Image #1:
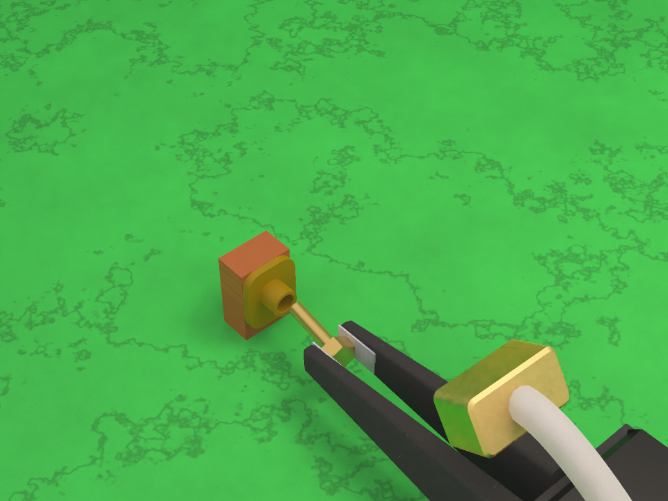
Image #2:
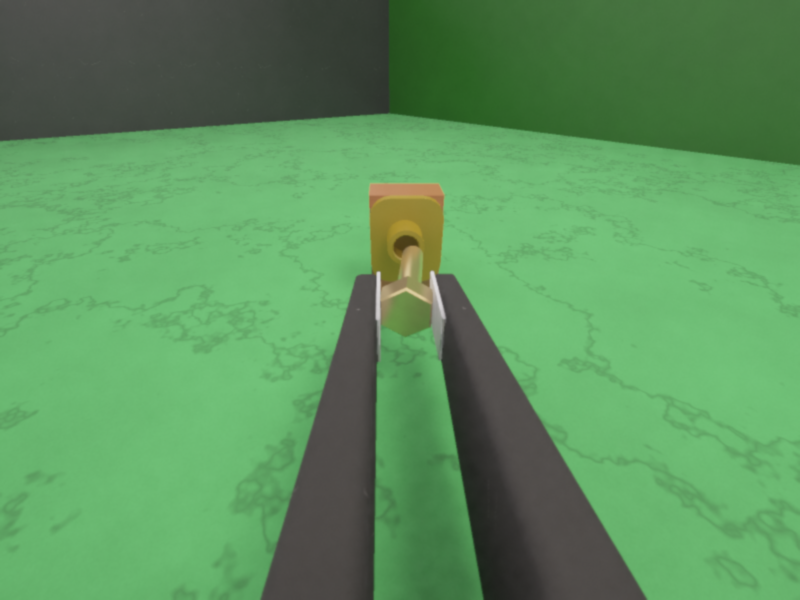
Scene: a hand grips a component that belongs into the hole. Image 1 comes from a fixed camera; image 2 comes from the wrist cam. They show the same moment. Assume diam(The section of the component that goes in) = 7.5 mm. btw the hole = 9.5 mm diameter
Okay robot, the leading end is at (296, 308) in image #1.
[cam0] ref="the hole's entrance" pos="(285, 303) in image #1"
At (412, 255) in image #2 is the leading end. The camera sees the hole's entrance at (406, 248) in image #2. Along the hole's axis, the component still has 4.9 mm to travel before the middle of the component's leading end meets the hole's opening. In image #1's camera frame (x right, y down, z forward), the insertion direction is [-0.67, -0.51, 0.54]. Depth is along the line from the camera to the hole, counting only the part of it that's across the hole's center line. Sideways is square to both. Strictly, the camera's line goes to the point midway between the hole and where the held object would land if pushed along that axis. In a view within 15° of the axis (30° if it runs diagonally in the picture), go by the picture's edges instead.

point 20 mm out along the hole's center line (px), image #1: (313, 327)
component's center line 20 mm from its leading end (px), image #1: (320, 334)
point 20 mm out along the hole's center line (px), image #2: (409, 273)
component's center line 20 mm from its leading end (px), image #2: (409, 282)
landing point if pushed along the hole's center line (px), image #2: (411, 249)
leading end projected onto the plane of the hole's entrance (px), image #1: (289, 302)
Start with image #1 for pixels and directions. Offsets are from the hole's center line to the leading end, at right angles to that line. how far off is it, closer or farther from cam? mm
farther, 1.8 mm
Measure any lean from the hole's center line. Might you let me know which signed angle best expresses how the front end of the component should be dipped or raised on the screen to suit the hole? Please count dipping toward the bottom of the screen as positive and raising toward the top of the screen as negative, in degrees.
+6°
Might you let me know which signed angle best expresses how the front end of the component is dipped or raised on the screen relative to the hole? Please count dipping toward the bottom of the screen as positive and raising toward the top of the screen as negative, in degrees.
-6°
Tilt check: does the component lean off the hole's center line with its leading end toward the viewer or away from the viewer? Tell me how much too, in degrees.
3 deg away
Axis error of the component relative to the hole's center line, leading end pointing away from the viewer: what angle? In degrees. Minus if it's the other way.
3
